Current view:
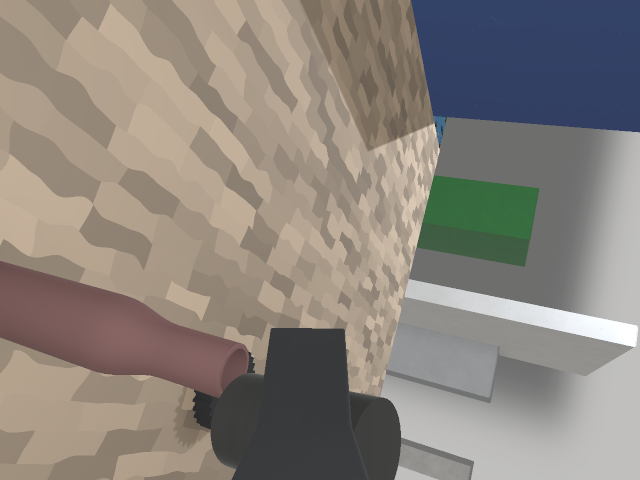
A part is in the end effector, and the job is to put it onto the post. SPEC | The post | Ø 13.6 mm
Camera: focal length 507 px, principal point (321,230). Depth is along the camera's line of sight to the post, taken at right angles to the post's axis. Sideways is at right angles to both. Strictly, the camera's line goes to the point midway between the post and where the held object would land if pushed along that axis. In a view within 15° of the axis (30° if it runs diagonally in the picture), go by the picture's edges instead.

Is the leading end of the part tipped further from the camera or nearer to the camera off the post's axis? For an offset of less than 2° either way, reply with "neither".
further
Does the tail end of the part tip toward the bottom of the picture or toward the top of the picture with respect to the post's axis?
up
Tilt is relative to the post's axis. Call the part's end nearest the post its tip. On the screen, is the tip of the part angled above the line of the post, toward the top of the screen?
No
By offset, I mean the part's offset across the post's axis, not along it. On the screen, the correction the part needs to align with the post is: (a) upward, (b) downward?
(a) upward
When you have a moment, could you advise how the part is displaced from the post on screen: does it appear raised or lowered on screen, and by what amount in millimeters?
Lowered, 9 mm
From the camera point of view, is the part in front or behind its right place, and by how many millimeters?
In front, 11 mm
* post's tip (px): (234,371)
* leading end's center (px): (243,419)
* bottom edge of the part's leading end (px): (229,467)
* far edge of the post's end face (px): (245,376)
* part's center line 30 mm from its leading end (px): (369,452)
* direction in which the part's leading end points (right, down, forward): [-0.81, 0.02, 0.58]
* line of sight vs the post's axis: 63°
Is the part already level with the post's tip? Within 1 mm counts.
no
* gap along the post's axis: 11 mm
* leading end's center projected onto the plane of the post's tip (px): (199,403)
